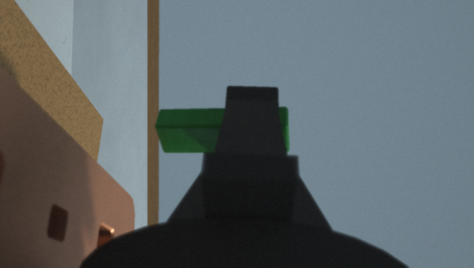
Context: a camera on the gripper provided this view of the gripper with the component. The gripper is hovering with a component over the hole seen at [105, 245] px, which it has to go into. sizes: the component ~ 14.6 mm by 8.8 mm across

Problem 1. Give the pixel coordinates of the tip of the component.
(160,131)
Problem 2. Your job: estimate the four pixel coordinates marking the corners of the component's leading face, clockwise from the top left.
(158,110), (166,135), (163,151), (154,126)
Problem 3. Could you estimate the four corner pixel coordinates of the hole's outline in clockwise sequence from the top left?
(100,223), (114,231), (109,265), (95,260)
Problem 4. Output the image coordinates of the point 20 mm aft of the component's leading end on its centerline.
(217,130)
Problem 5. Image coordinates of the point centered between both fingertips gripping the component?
(251,117)
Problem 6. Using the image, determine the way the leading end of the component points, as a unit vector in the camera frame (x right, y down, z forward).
[-0.98, 0.02, 0.18]
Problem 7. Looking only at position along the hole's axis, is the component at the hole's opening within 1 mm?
no
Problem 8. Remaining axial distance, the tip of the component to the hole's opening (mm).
14.1 mm
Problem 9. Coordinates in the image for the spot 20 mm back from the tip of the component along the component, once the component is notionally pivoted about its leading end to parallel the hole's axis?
(218,132)
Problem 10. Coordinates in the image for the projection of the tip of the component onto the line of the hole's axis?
(149,247)
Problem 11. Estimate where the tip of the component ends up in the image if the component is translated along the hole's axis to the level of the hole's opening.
(120,130)
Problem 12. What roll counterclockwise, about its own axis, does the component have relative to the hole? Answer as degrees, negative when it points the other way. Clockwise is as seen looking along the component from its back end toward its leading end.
-21.8
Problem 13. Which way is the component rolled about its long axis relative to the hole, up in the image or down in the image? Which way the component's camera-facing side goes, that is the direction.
up
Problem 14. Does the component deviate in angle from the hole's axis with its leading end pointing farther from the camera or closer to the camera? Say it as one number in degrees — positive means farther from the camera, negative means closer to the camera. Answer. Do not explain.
+6.1
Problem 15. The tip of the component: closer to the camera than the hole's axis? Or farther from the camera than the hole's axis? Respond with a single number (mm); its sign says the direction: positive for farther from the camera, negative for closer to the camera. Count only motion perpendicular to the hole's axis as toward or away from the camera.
+8.7
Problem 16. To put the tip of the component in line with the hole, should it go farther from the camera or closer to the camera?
closer
